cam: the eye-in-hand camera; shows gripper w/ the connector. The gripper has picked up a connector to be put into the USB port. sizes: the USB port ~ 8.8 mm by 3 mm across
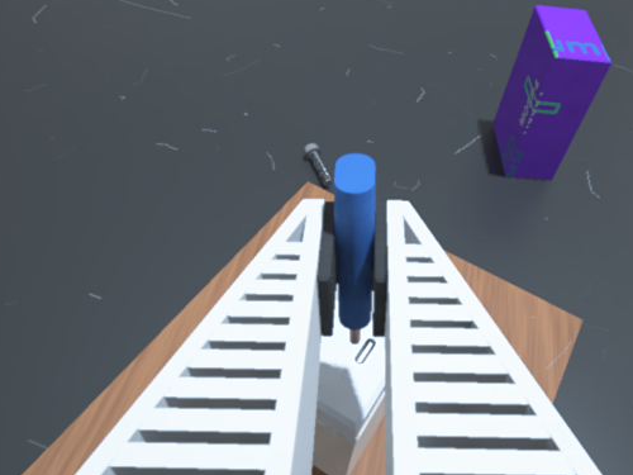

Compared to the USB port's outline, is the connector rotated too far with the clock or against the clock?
against
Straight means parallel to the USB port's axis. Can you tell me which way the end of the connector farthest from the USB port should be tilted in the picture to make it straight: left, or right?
Right
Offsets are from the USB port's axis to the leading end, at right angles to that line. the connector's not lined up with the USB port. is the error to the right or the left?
to the left
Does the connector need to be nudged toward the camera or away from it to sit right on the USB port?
Away from it
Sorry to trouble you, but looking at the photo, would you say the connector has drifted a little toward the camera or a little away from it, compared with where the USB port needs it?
toward
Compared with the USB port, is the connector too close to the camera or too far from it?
Too close
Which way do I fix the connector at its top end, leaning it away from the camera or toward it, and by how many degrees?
Toward the camera, 5°
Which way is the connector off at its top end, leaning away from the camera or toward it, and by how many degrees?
Away from the camera, 5°
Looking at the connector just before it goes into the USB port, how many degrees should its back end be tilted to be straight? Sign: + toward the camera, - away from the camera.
+5°
